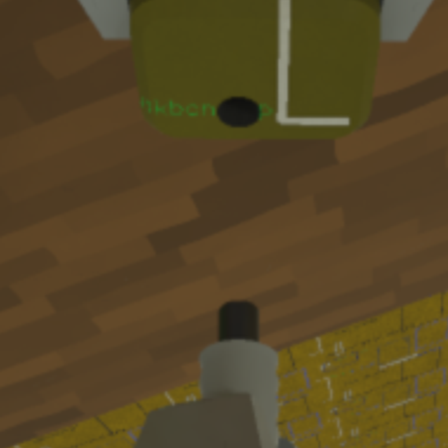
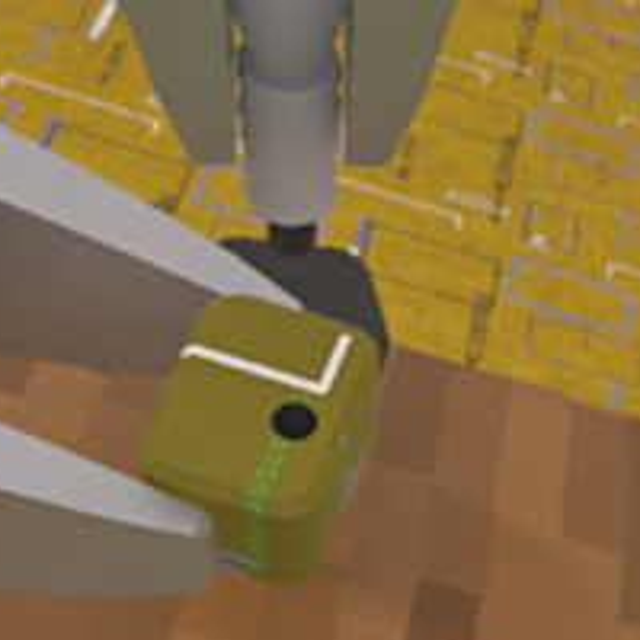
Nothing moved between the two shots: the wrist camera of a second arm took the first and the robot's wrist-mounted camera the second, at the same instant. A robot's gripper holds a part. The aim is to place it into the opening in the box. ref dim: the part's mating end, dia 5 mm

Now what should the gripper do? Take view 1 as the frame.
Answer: It's lined up and straight, so slide it straight in.
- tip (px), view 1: (238, 310)
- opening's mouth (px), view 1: (238, 112)
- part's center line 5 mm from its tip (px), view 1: (238, 347)
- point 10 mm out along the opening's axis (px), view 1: (238, 178)
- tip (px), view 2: (292, 238)
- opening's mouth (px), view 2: (294, 421)
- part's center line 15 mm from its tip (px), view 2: (290, 114)
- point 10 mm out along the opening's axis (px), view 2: (293, 364)
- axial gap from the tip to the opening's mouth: 28.7 mm
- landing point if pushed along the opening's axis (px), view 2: (294, 421)
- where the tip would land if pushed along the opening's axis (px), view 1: (238, 112)
